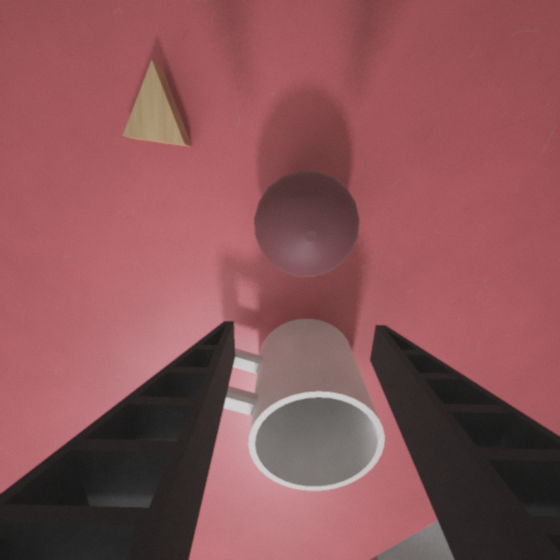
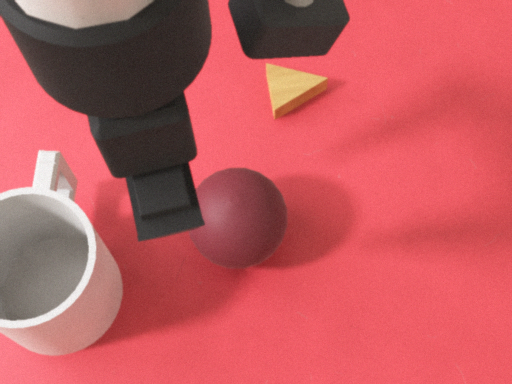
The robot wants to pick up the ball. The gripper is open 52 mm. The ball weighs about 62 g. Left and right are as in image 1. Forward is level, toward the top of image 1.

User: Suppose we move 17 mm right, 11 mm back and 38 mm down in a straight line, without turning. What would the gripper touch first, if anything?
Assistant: Nothing
